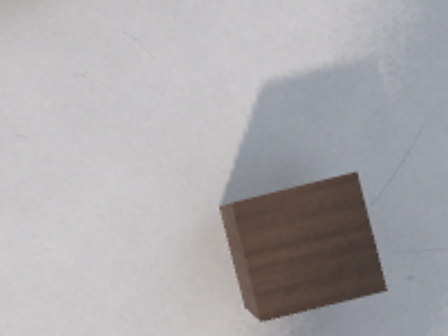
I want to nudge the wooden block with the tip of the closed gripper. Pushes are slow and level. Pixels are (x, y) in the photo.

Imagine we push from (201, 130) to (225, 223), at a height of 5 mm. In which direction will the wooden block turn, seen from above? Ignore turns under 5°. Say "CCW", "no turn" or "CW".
CCW

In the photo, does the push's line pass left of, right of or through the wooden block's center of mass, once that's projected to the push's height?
Left of it

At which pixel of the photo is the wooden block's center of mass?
(296, 245)
